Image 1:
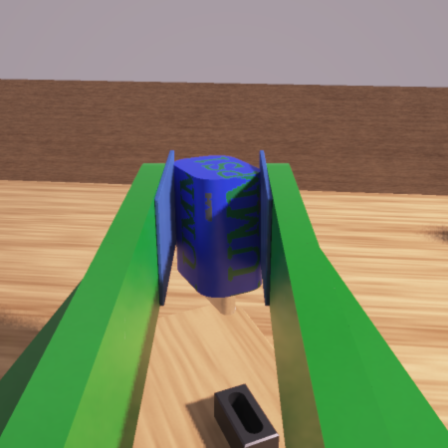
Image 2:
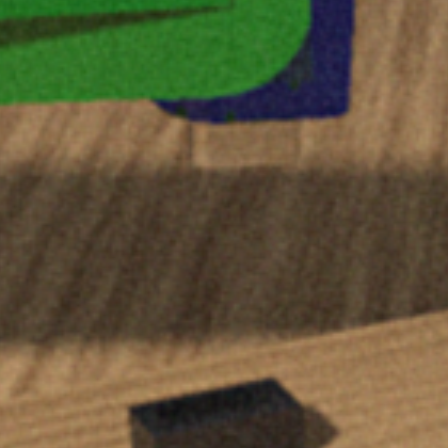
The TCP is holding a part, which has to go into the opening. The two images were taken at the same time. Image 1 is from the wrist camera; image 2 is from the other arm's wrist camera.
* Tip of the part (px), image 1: [219, 303]
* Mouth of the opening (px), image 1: [245, 411]
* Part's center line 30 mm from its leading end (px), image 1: [215, 179]
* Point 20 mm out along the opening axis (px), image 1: [245, 344]
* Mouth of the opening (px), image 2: [215, 403]
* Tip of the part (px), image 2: [244, 160]
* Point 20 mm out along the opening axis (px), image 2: [201, 245]
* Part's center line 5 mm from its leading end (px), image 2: [246, 117]
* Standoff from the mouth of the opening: 27.7 mm
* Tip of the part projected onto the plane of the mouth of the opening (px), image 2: [261, 380]
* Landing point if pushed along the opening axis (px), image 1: [219, 396]
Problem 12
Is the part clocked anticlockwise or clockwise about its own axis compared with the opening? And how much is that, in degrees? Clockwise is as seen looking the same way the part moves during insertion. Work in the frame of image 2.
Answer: Anticlockwise, 2°
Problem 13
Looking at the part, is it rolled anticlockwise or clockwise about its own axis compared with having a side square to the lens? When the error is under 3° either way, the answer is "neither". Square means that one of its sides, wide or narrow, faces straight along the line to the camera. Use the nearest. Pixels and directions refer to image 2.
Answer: Anticlockwise
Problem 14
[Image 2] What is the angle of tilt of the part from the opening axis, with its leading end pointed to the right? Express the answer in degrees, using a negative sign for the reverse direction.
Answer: -6
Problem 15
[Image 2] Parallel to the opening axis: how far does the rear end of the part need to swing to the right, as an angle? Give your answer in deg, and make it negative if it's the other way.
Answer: -6
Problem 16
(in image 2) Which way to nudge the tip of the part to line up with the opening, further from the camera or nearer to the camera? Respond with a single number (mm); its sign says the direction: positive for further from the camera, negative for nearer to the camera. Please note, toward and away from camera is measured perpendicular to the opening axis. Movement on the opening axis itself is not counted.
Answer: -5.9
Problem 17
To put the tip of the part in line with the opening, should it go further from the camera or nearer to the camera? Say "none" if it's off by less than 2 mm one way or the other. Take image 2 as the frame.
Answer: Nearer
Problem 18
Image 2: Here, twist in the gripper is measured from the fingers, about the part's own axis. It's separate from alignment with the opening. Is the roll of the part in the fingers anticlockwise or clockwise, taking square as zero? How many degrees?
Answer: Anticlockwise, 25°
